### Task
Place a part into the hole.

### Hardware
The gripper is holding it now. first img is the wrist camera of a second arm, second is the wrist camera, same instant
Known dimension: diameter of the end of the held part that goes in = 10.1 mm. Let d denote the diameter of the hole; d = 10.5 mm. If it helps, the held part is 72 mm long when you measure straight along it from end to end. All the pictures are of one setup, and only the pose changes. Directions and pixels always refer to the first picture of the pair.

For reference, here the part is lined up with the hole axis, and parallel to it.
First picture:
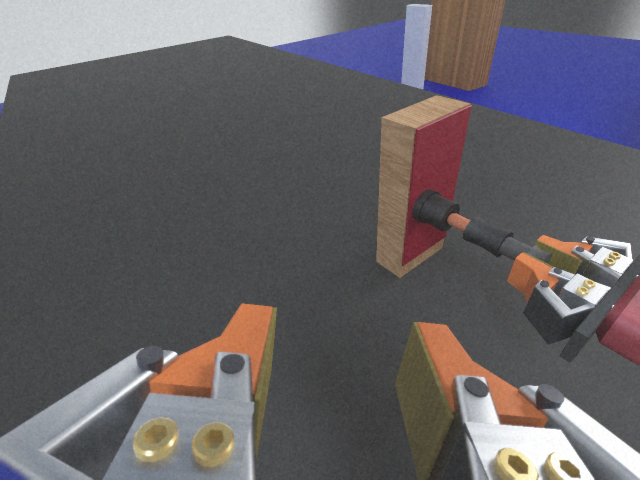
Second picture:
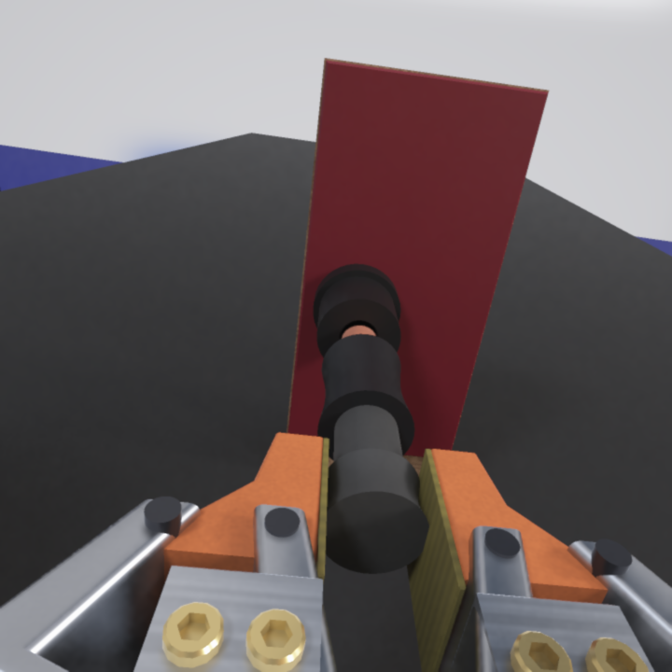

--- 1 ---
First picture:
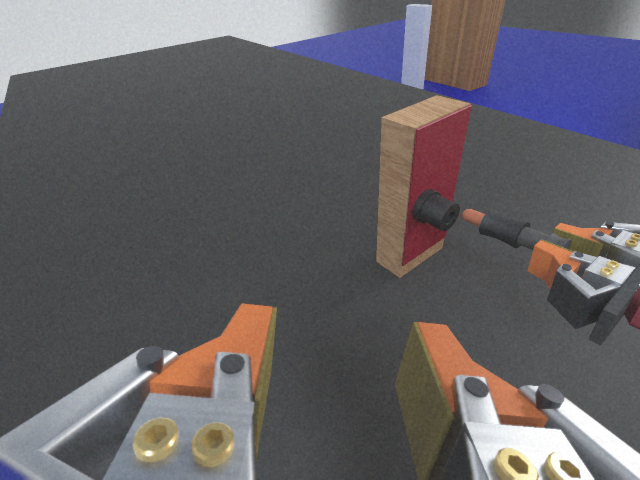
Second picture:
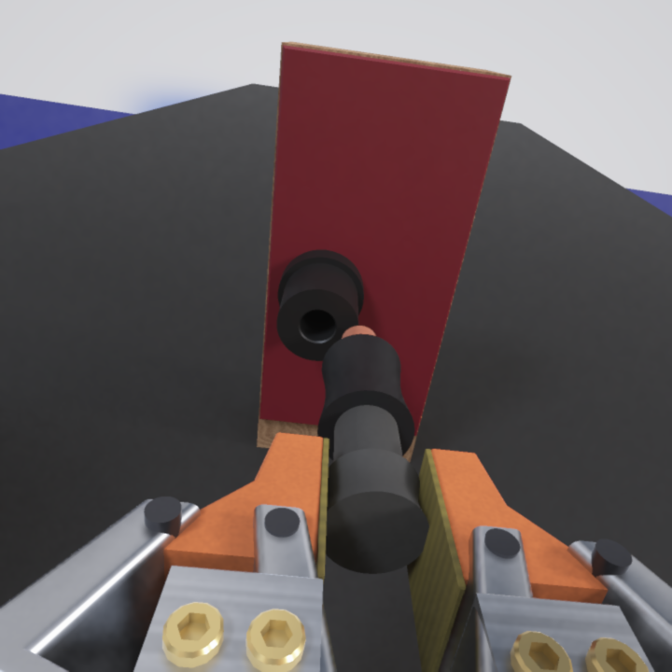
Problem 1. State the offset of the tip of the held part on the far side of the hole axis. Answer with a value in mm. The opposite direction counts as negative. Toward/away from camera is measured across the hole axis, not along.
9.2
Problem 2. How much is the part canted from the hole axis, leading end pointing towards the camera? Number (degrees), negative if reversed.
-3
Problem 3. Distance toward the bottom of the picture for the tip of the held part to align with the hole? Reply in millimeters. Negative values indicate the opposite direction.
7.8
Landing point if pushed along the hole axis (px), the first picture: [459, 211]

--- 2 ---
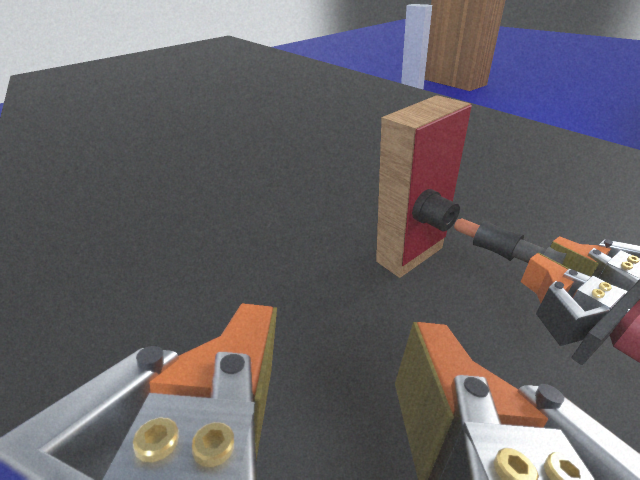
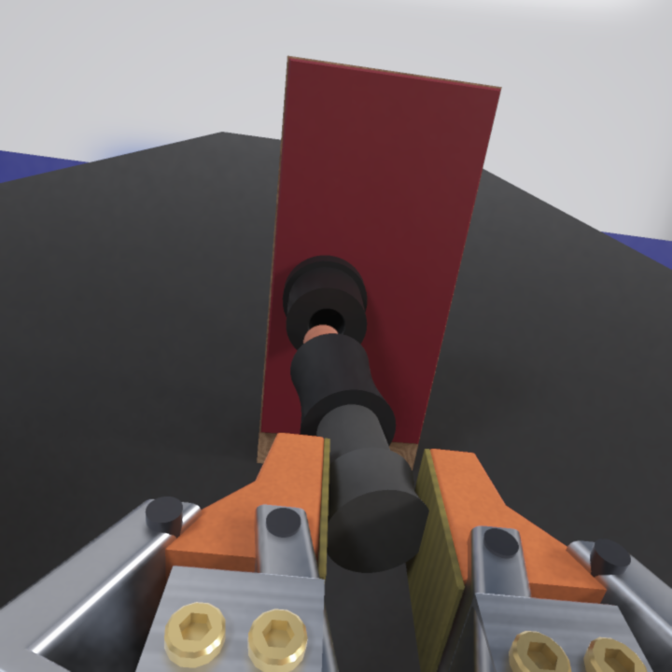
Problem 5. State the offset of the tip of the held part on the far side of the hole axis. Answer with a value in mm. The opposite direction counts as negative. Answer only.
-1.1
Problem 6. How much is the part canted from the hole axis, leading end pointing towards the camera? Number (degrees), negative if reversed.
5
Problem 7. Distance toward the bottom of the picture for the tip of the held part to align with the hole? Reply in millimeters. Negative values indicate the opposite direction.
-1.6
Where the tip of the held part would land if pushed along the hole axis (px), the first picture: [448, 219]
